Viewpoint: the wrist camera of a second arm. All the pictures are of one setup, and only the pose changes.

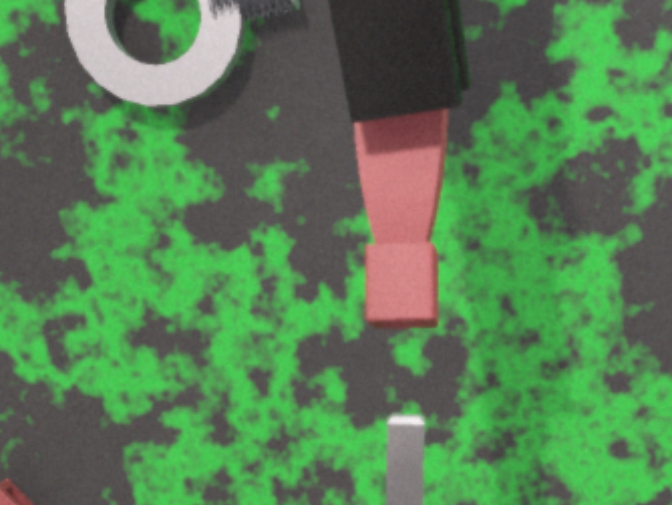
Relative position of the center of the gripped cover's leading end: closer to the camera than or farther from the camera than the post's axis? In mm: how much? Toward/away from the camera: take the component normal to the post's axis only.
5 mm farther
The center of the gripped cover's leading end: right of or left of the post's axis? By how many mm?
1 mm left
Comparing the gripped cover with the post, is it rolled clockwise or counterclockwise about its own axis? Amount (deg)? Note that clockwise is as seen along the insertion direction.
6 degrees clockwise
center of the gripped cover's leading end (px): (402, 324)
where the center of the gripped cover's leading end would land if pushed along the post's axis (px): (402, 404)
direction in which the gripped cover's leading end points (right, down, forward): [0.01, 1.00, -0.07]

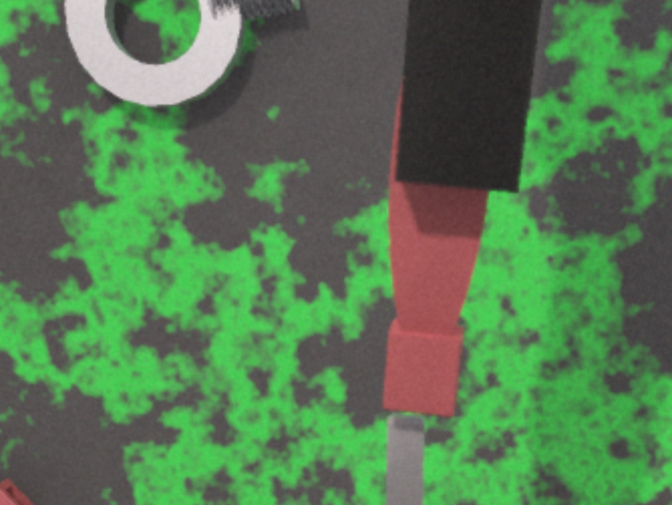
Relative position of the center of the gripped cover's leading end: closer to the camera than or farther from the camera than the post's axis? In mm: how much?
3 mm closer
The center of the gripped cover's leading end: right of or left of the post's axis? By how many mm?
2 mm right
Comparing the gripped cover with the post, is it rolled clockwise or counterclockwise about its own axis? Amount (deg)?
4 degrees clockwise
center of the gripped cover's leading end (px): (419, 405)
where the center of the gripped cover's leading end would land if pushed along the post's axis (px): (419, 423)
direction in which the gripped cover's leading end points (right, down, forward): [-0.10, 0.93, 0.35]
